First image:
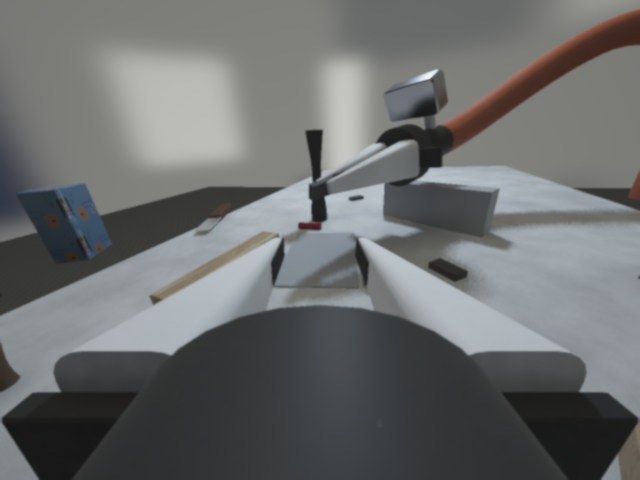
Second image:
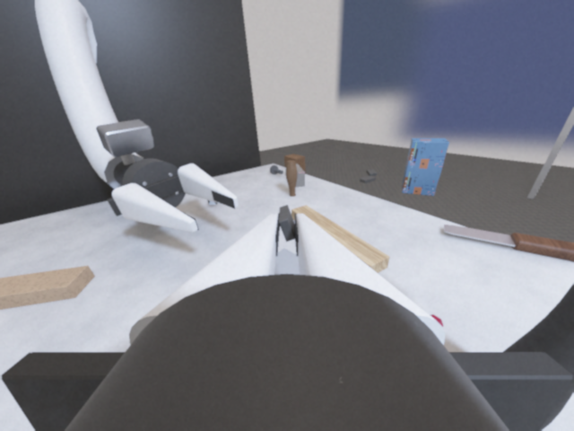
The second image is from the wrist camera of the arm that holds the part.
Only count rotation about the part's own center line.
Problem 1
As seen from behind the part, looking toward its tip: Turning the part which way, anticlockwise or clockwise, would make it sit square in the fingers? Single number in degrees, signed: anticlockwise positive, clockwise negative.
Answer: -20
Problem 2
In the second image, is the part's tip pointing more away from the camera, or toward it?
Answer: Away
